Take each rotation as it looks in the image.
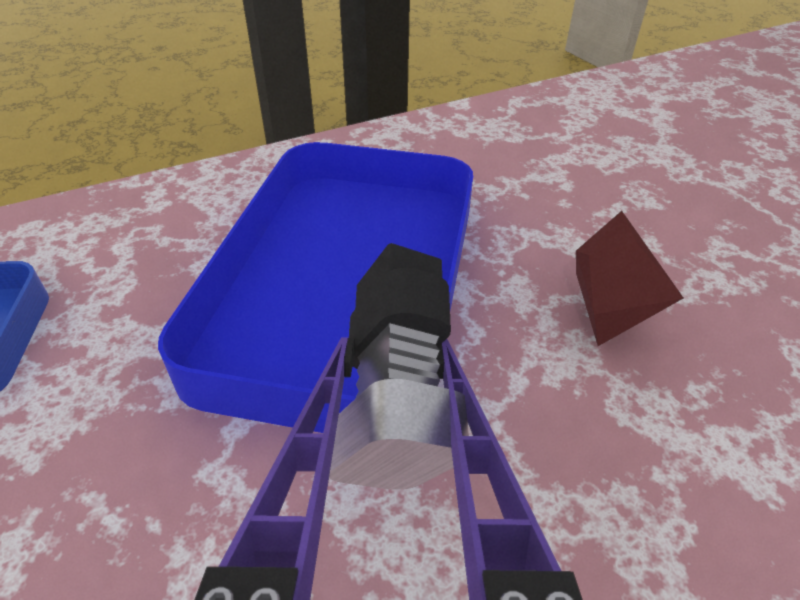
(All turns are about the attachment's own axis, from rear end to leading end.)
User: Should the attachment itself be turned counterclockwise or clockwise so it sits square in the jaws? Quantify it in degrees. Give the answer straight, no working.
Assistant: Counterclockwise, 26°

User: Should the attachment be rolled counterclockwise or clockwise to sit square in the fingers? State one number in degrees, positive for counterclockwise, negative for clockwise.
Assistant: 26
